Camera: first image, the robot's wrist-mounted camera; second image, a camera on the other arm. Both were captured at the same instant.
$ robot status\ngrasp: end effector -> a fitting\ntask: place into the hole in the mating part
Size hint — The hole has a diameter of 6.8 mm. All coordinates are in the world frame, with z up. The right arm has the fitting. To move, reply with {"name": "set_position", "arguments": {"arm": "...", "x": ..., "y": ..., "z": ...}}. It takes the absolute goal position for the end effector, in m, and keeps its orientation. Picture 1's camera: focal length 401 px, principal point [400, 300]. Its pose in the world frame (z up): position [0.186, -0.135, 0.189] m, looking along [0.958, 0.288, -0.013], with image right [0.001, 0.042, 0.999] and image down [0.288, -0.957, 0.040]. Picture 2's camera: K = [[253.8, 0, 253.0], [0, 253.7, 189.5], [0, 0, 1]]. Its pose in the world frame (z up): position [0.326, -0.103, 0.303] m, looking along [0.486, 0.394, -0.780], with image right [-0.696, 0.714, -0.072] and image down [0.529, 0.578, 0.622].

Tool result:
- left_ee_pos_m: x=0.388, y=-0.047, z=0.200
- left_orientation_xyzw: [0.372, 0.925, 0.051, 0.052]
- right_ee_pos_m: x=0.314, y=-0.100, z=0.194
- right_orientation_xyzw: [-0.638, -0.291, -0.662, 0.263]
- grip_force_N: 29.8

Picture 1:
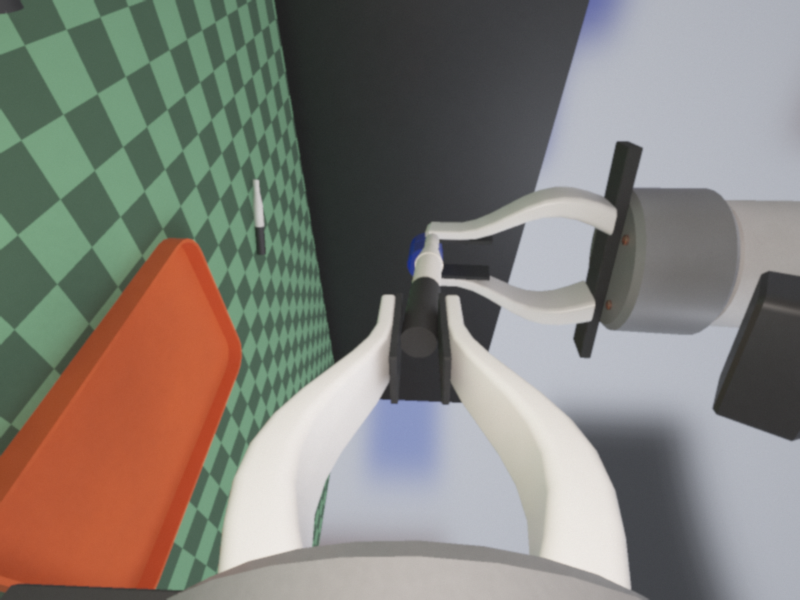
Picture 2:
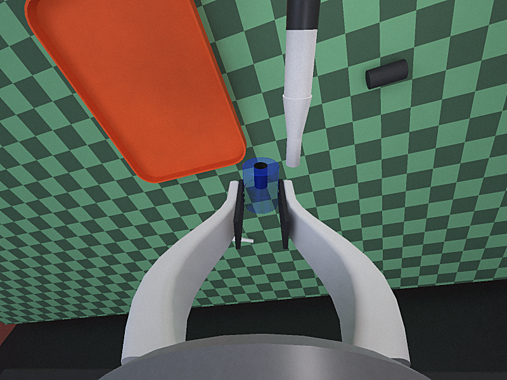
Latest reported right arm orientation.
[-0.638, -0.291, -0.662, 0.263]
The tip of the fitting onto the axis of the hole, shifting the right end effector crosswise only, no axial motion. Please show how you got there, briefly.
Now at x=0.314, y=-0.100, z=0.194
Move by x=0.011, y=-0.010, z=-0.003
x: 0.314 + 0.011 = 0.325
y: -0.100 - 0.010 = -0.110
z: 0.194 - 0.003 = 0.191
So: {"name": "set_position", "arguments": {"arm": "right", "x": 0.325, "y": -0.110, "z": 0.191}}
